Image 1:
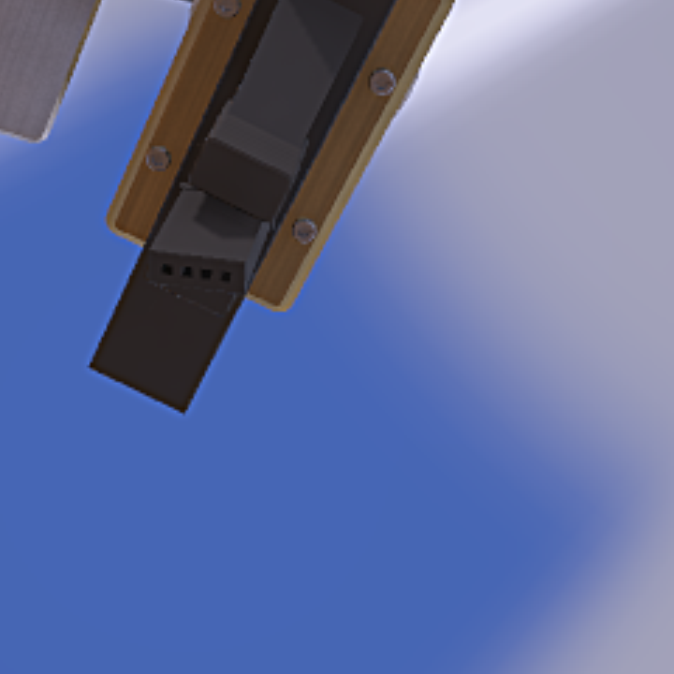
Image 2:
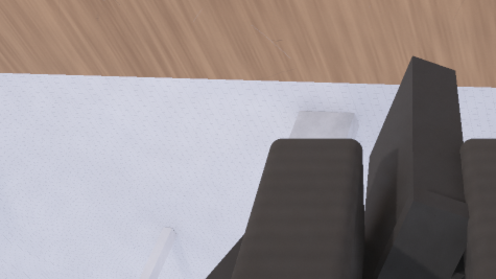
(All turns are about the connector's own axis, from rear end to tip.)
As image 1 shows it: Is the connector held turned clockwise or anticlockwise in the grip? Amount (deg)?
Anticlockwise, 21 degrees

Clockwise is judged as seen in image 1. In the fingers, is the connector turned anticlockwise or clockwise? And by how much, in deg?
Anticlockwise, 21 degrees

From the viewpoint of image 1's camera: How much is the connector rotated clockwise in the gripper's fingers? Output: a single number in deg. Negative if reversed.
-21

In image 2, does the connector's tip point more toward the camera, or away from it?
Away

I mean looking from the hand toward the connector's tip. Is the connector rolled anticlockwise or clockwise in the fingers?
Clockwise
